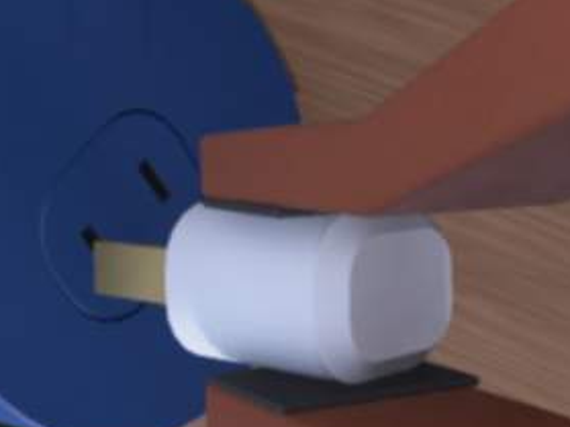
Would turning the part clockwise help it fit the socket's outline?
No.
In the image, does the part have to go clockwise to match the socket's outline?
No.
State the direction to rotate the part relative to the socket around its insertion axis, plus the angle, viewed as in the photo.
counterclockwise, 39°
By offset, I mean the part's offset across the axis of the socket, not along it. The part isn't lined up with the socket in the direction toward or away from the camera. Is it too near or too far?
Too near
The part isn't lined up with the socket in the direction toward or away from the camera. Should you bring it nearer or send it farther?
Farther
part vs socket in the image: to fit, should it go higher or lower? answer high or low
high
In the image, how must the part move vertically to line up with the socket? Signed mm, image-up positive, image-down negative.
+6 mm
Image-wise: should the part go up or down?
Up
